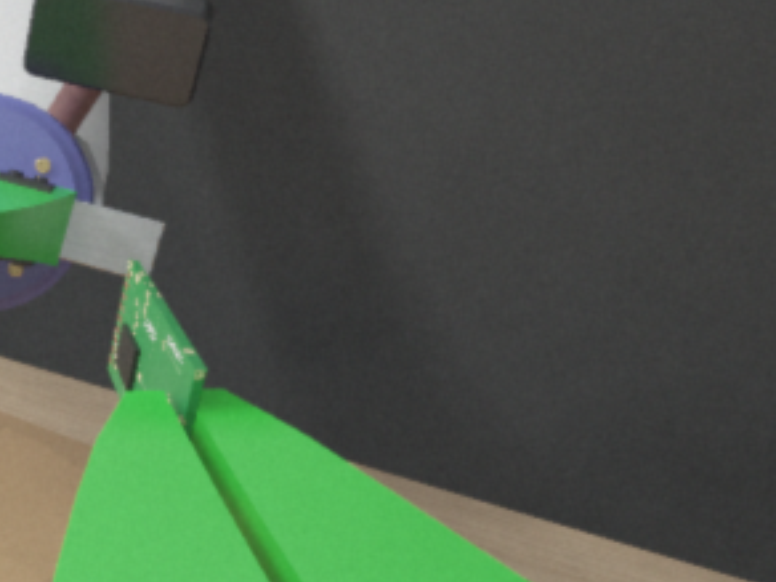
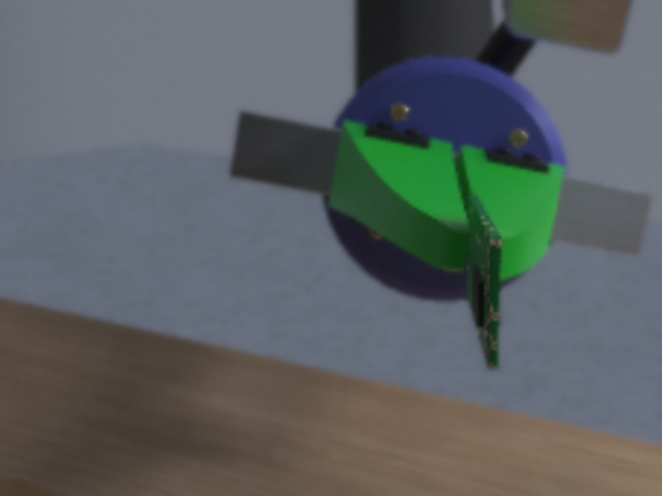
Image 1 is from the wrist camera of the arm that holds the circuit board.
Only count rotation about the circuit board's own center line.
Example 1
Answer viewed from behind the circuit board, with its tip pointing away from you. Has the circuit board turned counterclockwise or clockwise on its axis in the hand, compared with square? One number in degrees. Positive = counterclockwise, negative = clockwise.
-10
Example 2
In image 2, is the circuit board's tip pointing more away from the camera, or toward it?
Toward
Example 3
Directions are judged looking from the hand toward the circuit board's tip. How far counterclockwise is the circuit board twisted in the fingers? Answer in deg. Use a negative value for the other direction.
-10
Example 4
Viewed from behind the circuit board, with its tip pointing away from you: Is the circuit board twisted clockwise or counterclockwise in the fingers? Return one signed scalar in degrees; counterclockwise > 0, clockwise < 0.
-10
